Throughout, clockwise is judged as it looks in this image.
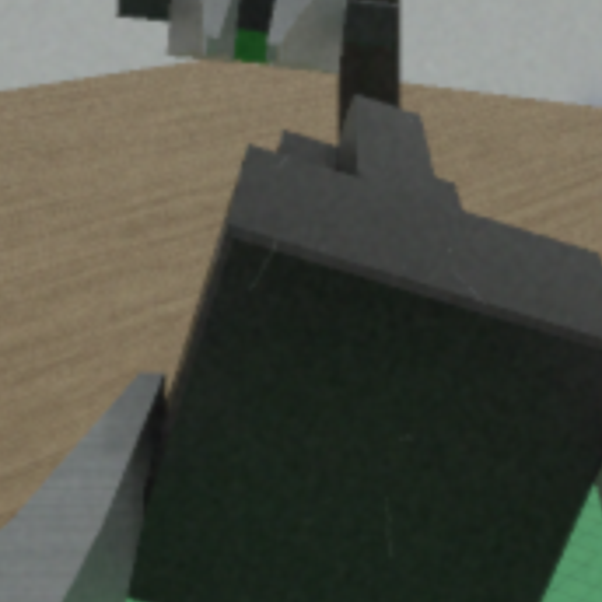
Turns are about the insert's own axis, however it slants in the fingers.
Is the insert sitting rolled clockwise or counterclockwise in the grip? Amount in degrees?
18° clockwise
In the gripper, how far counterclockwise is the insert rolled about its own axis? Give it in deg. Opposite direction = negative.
-18
